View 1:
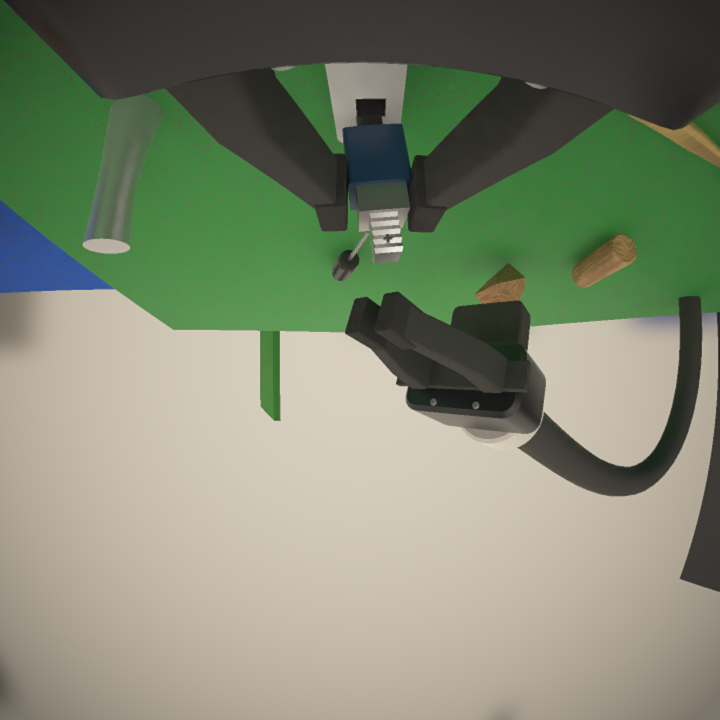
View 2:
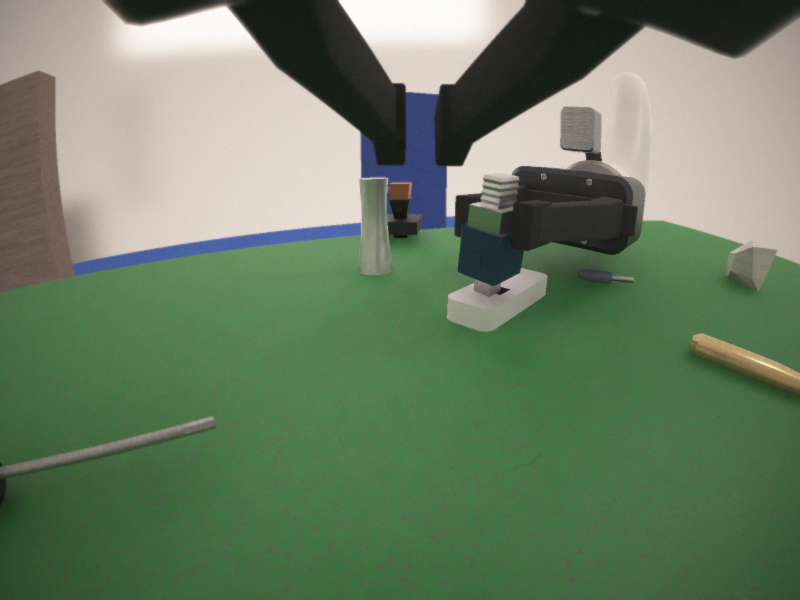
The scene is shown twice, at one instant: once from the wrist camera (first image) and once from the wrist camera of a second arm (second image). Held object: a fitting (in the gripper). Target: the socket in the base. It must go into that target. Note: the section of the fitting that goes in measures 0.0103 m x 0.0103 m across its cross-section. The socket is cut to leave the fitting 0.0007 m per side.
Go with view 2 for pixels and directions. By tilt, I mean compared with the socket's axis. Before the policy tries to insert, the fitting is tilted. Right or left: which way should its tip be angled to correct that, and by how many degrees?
Right, 4 degrees
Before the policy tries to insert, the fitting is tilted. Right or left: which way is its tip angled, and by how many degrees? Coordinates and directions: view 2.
Left, 4 degrees
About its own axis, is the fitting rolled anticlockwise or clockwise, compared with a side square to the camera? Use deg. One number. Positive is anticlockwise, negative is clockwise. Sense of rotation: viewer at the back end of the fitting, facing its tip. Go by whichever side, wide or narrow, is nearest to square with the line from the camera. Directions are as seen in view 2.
-30
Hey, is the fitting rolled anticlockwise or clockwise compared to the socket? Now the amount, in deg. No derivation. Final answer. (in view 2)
Clockwise, 2 degrees
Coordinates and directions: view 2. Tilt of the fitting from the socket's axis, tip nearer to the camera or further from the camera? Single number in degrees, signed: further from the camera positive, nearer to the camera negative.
5
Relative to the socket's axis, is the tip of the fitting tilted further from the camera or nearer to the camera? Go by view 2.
Further
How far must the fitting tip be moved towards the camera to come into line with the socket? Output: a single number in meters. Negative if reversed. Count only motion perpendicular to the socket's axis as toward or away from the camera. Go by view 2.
-0.007
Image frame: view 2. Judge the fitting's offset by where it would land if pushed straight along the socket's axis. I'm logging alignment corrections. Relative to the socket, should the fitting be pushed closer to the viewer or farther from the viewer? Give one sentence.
It should be pushed farther from the viewer.
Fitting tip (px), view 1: (368, 122)
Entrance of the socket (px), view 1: (370, 107)
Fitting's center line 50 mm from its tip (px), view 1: (383, 230)
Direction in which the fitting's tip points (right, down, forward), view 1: [-0.11, -0.99, -0.04]
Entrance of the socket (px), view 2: (496, 289)
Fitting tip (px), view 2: (486, 291)
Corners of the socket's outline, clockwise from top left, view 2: (481, 289), (492, 284), (510, 289), (500, 295)
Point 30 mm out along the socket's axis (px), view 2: (500, 235)
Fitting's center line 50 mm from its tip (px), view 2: (499, 197)
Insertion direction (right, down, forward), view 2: [0.01, 0.93, 0.37]
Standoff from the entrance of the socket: 0.001 m
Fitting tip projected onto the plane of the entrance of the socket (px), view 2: (486, 293)
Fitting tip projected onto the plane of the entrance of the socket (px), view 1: (368, 120)
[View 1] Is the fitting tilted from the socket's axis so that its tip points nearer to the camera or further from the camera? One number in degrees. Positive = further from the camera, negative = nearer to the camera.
-3
